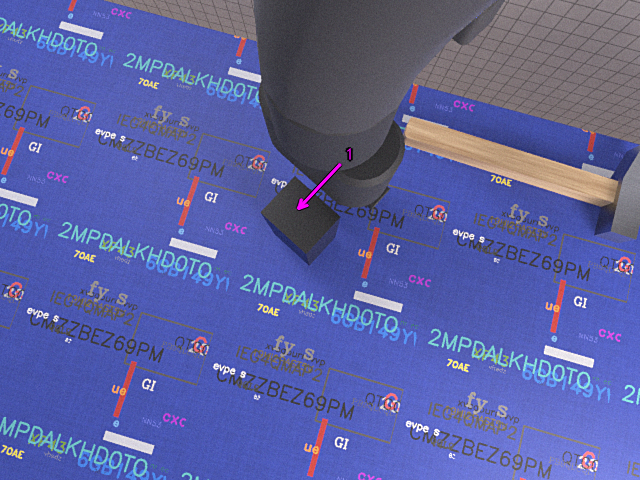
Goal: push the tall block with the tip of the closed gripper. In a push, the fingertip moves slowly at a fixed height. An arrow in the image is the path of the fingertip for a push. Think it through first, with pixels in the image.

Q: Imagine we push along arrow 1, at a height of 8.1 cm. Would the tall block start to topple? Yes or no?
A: Center of mass: (302, 226)
Path: (339, 164) to (298, 208)
The push is 8.1 cm up, and the edge of the base is 1.6 cm past the center of mass.
Tipping takes table friction over about 0.2, and most tables have more.
Answer: Yes
